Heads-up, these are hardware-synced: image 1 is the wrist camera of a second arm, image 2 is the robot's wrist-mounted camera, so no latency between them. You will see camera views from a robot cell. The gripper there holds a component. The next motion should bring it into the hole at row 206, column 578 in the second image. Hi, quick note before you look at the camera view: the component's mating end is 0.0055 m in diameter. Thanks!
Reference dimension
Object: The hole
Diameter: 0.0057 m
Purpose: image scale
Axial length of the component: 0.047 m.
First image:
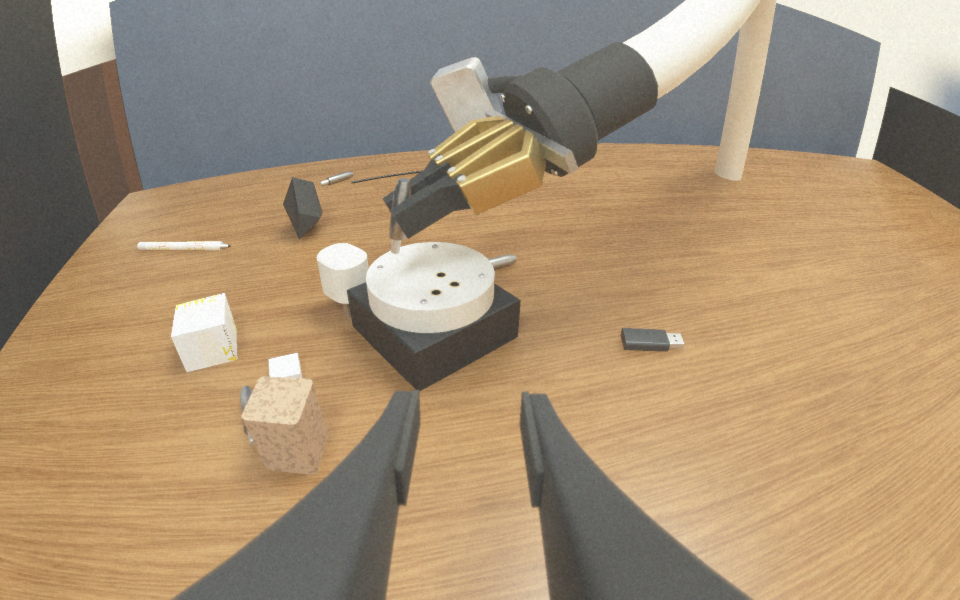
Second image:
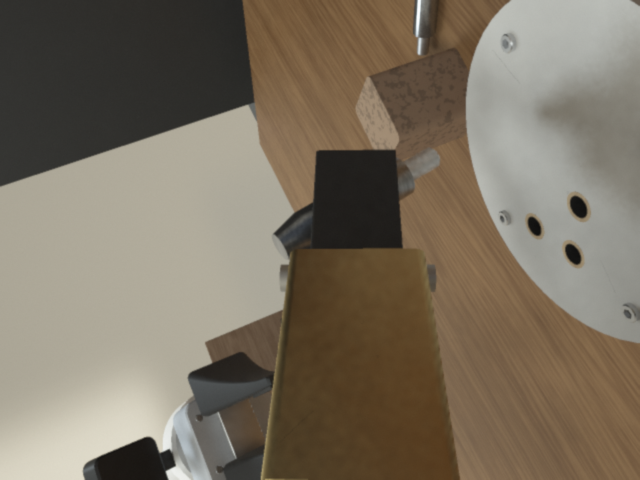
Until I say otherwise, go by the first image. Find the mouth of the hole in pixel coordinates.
(441, 274)

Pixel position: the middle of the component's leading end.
(394, 253)

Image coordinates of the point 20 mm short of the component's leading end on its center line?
(398, 222)

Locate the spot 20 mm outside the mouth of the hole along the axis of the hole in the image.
(440, 247)

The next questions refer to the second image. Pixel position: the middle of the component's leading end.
(434, 155)

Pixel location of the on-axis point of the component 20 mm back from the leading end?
(372, 192)

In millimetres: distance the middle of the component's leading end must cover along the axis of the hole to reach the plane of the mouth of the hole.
21.7 mm

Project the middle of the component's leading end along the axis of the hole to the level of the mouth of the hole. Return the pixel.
(506, 128)

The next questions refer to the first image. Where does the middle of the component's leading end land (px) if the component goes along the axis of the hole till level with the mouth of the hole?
(397, 283)

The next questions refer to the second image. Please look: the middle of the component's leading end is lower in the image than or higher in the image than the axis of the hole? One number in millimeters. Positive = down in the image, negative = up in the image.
-24.5

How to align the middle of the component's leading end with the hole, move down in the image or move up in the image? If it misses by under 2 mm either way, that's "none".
down

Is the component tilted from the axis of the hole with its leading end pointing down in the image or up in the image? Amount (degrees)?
9° up

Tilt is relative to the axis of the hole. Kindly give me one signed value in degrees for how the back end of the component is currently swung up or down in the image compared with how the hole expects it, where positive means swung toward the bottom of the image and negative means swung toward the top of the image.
+9°

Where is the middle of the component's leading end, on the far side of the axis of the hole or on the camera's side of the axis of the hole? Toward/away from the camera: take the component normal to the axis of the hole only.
far side

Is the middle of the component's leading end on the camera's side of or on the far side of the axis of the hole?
far side

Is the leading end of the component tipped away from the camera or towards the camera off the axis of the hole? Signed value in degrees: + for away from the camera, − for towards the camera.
6

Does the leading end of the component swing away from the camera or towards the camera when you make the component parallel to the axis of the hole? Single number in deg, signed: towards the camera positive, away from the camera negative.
6
